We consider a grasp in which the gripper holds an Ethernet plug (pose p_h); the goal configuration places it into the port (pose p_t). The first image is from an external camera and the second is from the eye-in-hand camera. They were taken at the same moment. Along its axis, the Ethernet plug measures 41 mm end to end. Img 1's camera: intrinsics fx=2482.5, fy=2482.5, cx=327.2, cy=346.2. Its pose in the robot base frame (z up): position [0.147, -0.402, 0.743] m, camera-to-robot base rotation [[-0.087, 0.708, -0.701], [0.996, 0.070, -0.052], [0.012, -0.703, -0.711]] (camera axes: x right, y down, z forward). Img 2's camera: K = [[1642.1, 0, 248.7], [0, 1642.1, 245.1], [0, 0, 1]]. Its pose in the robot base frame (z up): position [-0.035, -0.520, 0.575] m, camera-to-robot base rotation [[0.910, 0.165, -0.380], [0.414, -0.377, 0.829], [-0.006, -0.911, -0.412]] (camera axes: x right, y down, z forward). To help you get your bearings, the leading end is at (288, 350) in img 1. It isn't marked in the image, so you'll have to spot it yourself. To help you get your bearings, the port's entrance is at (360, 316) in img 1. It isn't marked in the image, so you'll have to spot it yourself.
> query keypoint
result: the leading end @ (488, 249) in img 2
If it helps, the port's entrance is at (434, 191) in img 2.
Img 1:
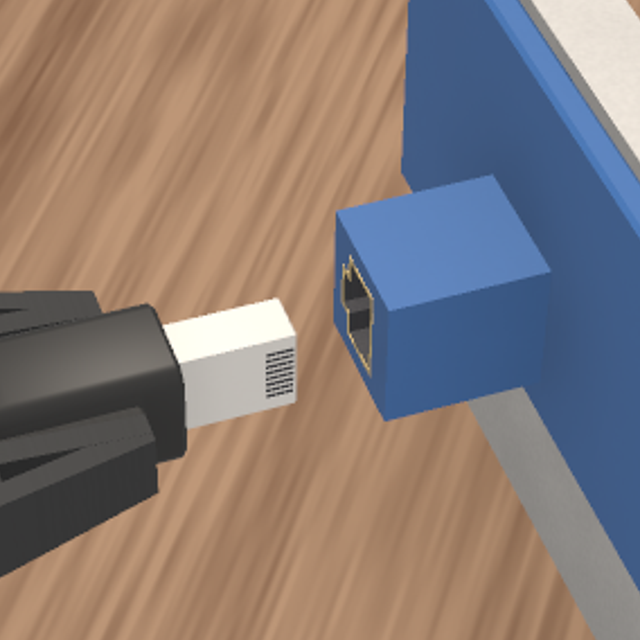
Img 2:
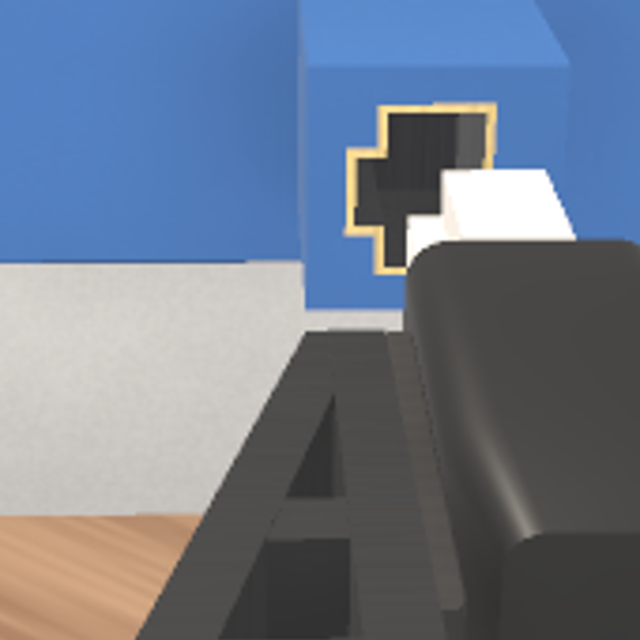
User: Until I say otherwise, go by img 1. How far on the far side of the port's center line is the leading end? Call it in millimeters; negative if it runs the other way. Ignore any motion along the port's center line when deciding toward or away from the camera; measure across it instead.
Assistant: -1.8

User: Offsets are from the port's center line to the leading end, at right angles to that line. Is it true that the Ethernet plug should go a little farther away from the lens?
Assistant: Yes

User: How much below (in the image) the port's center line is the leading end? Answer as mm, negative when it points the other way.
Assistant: +1.9

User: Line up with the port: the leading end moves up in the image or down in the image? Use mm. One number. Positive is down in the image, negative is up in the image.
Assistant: -1.9
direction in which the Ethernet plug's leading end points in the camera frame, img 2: [0.00, -0.41, 0.91]
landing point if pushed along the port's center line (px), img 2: (469, 191)

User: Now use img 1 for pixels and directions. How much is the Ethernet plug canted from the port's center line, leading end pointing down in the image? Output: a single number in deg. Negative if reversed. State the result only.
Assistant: 0
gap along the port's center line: 10.2 mm
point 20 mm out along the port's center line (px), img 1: (204, 354)
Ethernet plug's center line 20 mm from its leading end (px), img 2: (537, 398)

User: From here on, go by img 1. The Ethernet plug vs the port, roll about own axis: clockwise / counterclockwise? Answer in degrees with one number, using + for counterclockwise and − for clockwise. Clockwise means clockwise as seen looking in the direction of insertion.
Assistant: 0
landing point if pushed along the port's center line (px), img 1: (367, 330)
